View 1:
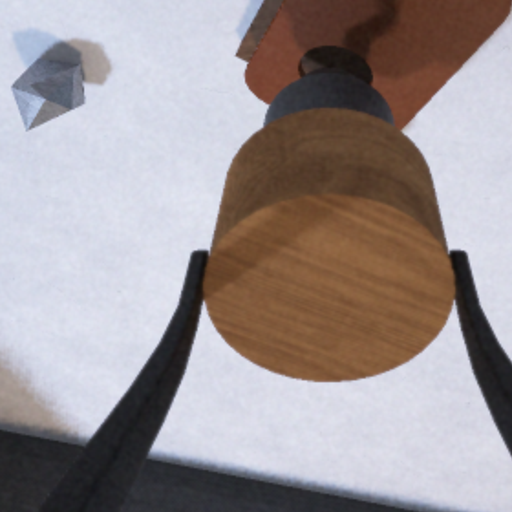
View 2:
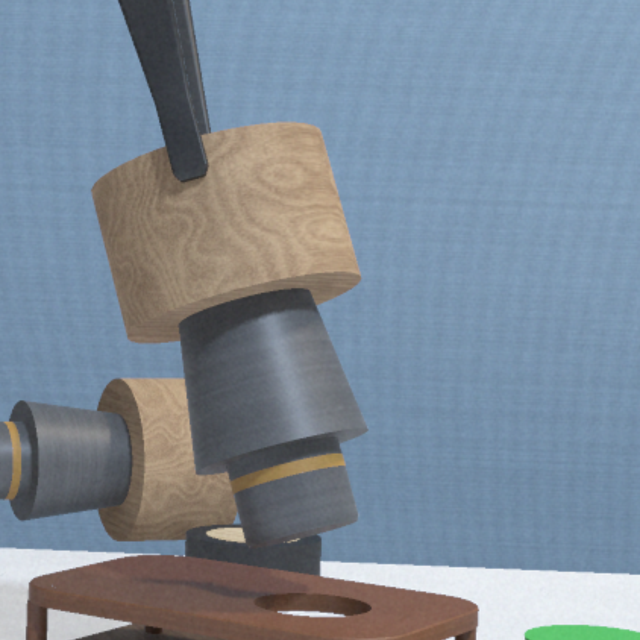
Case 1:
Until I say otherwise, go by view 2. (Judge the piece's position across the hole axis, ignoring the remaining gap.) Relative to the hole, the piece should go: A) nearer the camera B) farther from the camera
A
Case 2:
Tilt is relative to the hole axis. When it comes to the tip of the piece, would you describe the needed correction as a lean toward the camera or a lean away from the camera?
Away
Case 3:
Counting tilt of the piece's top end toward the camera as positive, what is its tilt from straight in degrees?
-12°
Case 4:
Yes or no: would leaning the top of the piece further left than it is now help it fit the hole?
no
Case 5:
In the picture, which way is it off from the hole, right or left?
left
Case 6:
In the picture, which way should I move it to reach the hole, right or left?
right
